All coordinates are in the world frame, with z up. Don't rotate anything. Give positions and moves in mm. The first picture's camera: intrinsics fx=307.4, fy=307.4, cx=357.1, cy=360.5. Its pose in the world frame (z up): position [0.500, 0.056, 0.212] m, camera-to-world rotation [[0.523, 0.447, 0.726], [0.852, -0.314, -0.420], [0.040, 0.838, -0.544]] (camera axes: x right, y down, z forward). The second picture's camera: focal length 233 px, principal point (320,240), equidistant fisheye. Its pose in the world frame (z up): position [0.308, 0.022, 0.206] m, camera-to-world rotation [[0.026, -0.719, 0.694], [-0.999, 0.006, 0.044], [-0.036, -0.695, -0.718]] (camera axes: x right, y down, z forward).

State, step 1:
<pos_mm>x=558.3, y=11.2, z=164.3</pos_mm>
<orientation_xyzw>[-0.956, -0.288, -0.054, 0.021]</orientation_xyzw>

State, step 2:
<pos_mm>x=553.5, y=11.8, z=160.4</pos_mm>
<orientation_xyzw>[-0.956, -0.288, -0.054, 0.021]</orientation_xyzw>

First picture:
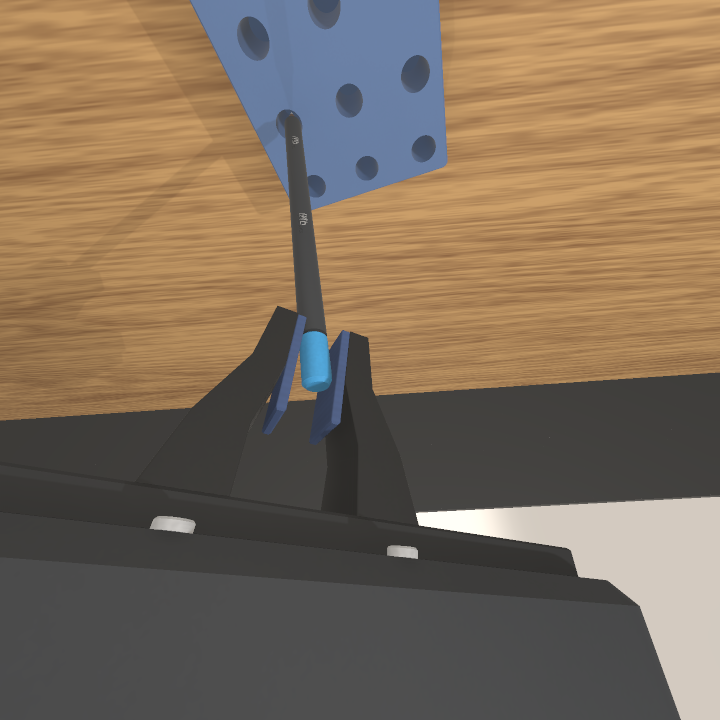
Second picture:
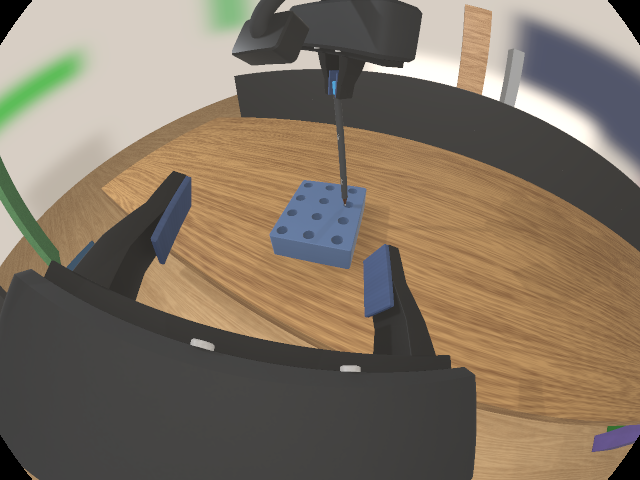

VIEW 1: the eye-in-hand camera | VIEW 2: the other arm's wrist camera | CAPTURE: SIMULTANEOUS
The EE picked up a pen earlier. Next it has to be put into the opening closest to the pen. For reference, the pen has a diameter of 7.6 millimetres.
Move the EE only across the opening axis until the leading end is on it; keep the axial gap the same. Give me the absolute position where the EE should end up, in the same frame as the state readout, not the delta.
x=556.6, y=7.5, z=160.4
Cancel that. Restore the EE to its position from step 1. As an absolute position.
x=558.3, y=11.2, z=164.3
